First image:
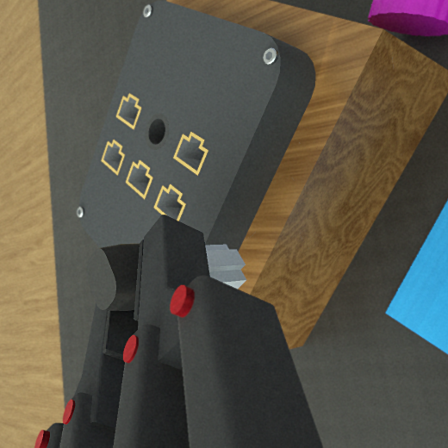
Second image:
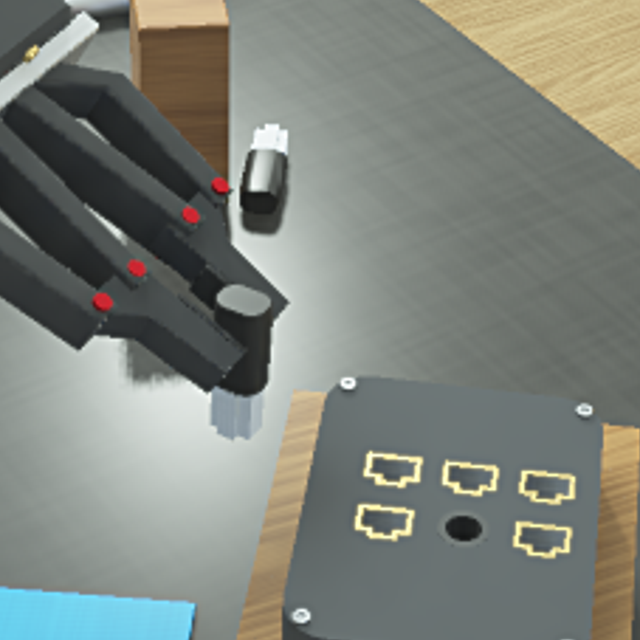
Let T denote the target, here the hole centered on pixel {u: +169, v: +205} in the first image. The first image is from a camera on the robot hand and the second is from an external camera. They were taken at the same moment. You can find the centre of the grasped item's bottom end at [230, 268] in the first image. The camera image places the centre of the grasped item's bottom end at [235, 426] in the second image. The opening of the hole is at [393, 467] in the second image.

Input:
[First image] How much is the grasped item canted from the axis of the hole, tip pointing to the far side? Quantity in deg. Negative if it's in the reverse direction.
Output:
-3

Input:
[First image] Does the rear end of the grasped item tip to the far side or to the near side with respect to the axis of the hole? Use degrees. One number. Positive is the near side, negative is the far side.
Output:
-3

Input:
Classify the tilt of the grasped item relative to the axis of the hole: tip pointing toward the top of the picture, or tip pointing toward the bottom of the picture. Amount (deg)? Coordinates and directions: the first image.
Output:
1° up

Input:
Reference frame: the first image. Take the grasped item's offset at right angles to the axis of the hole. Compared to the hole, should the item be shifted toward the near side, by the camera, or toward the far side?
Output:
Toward the far side, 37 mm.

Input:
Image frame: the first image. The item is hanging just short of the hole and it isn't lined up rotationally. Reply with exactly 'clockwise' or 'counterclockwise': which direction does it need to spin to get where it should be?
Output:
counterclockwise

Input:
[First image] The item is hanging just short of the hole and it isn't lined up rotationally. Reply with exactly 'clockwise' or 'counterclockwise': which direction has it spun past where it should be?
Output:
clockwise

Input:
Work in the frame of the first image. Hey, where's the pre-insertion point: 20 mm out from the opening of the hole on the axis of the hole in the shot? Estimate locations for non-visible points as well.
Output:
[122, 202]

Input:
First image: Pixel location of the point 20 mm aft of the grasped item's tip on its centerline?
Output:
[172, 273]

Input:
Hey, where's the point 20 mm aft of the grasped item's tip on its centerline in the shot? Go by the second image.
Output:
[239, 365]

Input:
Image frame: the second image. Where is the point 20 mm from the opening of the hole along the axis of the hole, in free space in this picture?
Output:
[397, 410]

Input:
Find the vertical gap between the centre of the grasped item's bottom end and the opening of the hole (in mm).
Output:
10

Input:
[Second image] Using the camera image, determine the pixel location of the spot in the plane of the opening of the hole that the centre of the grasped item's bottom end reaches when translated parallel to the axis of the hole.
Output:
[235, 456]

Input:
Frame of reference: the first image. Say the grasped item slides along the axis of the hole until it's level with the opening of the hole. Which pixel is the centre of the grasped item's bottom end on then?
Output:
[254, 267]
